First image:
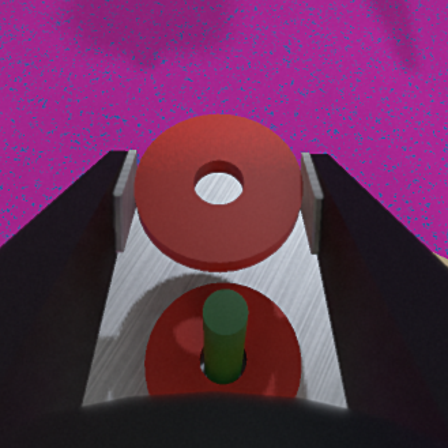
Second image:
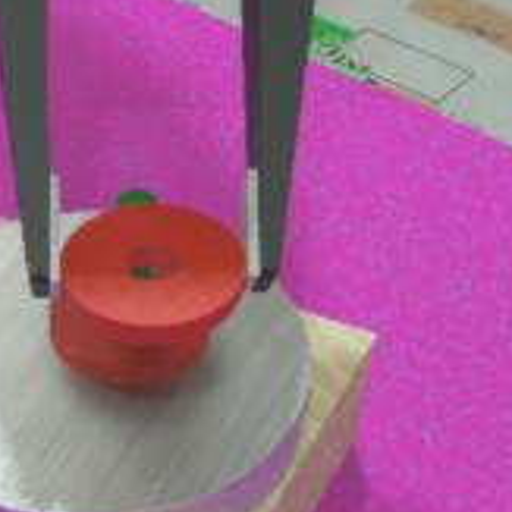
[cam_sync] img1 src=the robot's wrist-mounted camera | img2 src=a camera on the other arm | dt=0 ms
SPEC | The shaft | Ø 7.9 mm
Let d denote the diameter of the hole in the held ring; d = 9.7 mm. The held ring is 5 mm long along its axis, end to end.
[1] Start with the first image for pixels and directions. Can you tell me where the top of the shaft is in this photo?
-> [225, 311]
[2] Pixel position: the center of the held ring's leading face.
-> [218, 193]
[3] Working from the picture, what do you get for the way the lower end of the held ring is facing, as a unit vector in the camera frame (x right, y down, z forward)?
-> [-0.02, 0.65, 0.76]
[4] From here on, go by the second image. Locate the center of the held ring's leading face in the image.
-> [150, 282]
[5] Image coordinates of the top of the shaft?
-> [136, 201]
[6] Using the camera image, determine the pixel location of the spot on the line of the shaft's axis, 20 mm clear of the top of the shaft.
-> [141, 108]
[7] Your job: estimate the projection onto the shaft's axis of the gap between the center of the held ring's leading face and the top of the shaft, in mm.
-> 0
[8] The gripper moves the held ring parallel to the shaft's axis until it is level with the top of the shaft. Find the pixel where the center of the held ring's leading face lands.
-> [150, 283]
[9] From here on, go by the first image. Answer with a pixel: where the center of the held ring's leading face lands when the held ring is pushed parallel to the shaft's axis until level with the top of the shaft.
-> [218, 194]
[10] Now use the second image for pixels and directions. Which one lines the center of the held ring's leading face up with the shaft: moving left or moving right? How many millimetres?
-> 3 mm left
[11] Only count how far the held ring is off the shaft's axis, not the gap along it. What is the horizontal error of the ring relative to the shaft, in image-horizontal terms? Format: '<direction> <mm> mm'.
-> right 3 mm
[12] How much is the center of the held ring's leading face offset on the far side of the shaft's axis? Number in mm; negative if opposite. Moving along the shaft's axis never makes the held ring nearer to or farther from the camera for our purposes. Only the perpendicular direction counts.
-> -23
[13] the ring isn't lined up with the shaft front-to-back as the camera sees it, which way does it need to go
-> back, away from the camera
